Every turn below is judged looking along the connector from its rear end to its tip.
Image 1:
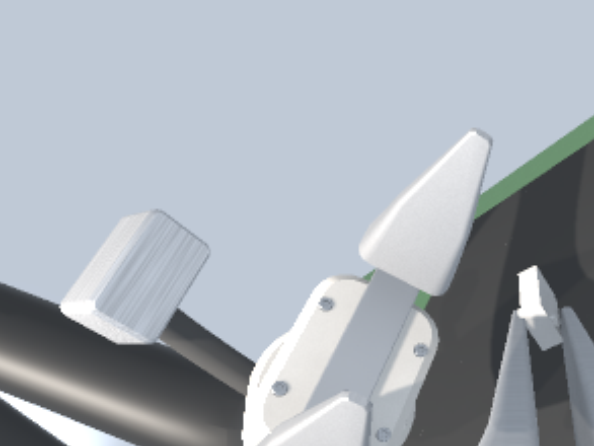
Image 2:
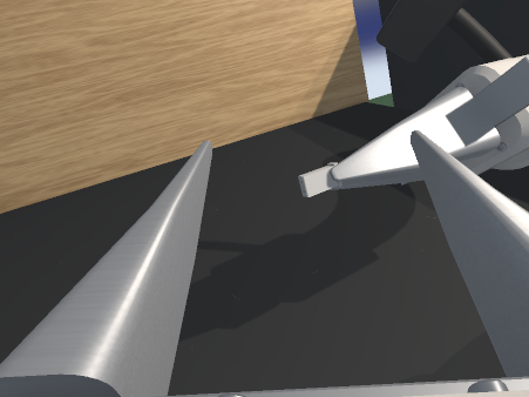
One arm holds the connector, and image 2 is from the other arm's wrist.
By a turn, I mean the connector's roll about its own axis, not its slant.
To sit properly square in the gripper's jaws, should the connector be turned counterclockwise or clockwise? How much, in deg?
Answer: Clockwise, 28 degrees
